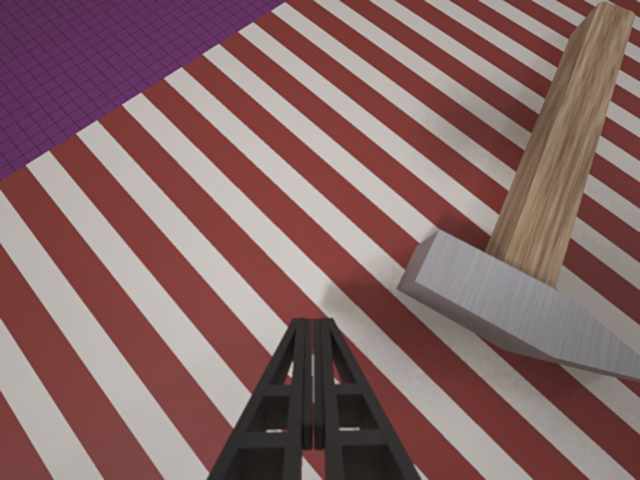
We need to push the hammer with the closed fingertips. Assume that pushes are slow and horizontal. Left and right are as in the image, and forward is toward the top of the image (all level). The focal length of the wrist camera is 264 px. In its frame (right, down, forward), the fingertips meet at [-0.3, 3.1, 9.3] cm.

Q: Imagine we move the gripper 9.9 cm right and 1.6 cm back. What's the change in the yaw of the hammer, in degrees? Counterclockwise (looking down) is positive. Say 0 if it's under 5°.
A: 0

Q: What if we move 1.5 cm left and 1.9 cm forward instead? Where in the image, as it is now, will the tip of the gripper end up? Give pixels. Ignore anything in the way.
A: [271, 275]
